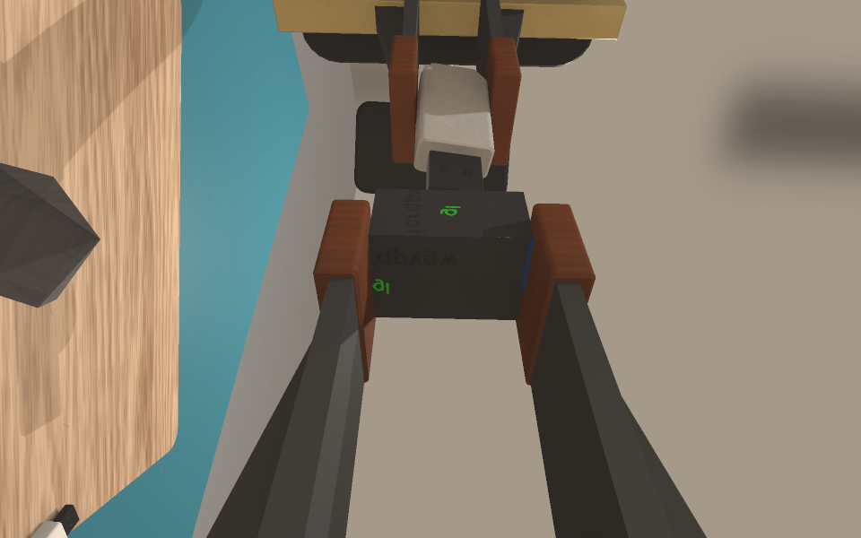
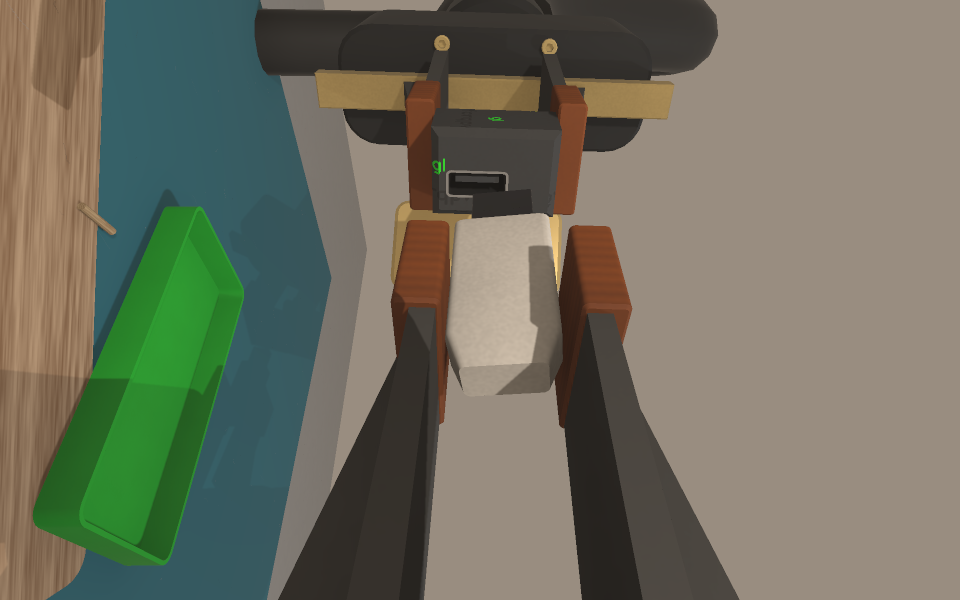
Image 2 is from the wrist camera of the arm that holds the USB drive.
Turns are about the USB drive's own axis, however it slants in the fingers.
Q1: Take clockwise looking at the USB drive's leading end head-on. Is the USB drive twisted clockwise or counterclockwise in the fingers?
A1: clockwise

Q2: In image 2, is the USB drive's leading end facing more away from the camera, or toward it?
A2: away

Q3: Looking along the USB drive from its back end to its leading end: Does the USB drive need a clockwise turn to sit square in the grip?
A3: yes

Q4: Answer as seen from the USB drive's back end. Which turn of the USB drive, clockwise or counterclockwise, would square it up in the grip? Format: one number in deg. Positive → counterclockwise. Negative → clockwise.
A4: -8

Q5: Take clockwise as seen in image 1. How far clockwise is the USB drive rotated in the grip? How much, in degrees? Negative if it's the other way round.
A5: 8
